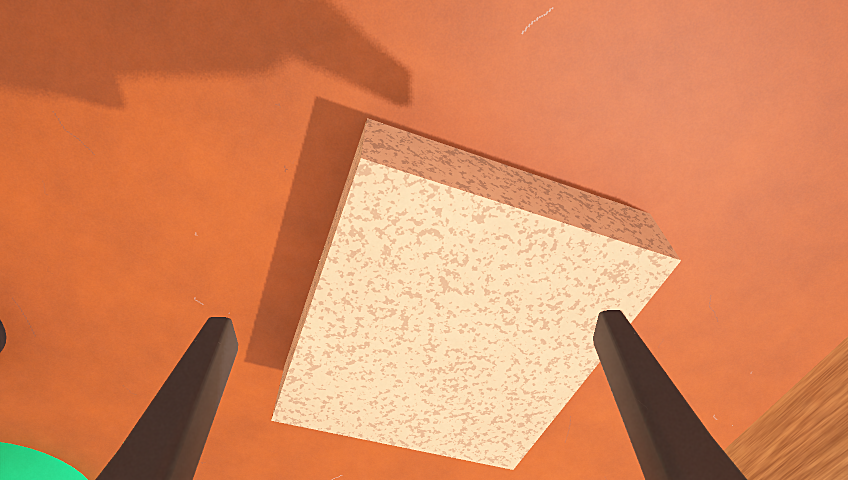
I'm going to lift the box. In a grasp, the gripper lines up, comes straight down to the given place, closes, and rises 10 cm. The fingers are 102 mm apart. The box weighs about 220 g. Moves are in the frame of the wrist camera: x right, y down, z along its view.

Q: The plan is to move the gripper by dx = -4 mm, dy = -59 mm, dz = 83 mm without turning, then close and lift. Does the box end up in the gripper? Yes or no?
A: No

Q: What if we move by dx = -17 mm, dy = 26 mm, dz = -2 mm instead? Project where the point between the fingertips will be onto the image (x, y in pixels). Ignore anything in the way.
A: [356, 424]

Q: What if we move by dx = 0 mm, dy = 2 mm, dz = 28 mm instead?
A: [417, 321]

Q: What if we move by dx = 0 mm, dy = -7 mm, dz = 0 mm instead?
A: [416, 304]

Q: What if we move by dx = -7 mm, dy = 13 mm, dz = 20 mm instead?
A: [396, 358]

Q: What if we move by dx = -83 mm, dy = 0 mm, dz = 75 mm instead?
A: [221, 300]

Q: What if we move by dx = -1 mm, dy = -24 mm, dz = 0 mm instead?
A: [414, 245]
